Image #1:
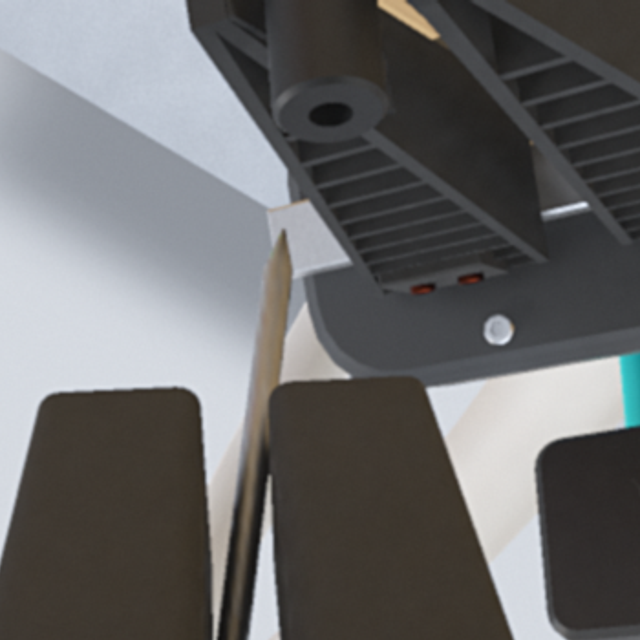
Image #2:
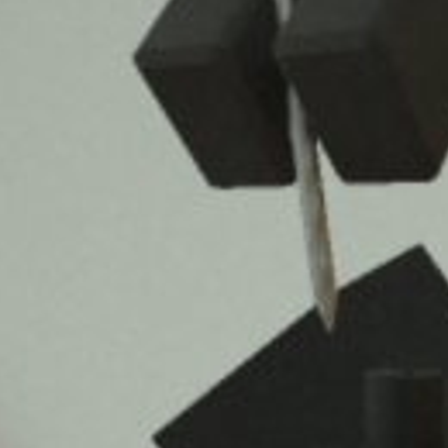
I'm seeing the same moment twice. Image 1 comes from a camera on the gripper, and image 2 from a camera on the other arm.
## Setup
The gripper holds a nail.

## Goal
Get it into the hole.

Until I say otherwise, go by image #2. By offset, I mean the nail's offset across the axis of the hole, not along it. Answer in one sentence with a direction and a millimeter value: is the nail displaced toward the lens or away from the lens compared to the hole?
It is displaced 6.2 mm toward the lens.
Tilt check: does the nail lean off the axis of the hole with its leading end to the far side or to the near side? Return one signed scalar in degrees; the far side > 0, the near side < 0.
-6
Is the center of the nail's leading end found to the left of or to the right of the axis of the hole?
left
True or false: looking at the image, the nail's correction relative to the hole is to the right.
True
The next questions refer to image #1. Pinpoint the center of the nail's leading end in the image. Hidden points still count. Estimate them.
(283, 229)
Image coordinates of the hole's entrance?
(331, 114)
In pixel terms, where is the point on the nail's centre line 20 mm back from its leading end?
(252, 481)
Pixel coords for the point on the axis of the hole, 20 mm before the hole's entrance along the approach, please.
(354, 386)
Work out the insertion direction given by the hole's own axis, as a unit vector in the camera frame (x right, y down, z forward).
[-0.07, -0.96, 0.27]
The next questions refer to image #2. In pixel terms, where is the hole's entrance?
(405, 371)
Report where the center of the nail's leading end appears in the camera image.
(330, 331)
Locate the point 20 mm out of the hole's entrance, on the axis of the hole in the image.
(407, 167)
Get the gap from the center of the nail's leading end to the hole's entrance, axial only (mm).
4.2
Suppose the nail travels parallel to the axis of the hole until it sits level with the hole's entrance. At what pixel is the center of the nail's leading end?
(330, 375)
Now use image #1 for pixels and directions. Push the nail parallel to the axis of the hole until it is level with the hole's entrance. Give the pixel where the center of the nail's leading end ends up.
(280, 180)
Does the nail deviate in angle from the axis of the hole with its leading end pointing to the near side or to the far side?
far side
